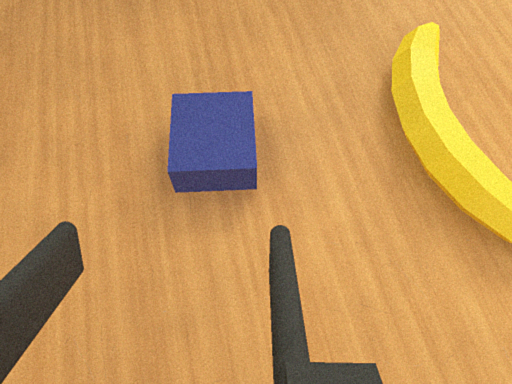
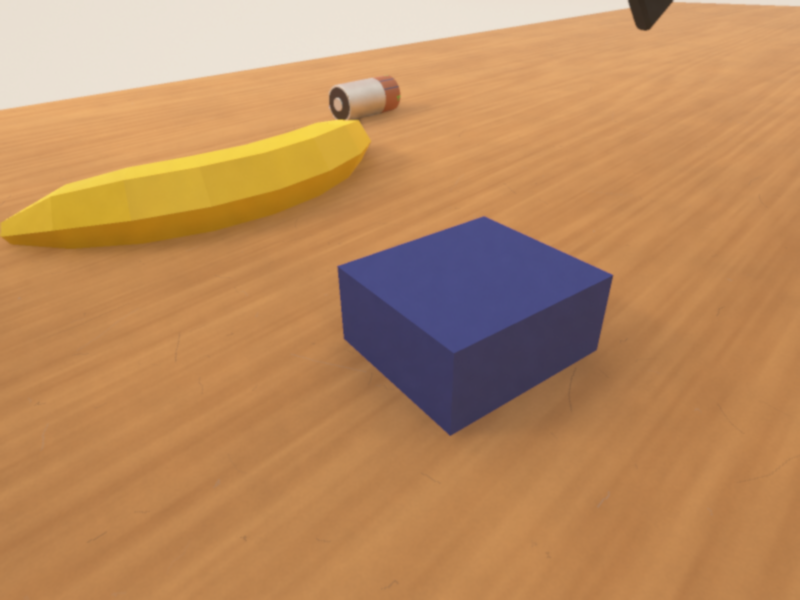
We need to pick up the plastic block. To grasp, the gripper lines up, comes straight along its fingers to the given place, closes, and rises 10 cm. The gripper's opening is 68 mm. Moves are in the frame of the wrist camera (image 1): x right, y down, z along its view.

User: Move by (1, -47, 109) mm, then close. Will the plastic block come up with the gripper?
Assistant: Yes
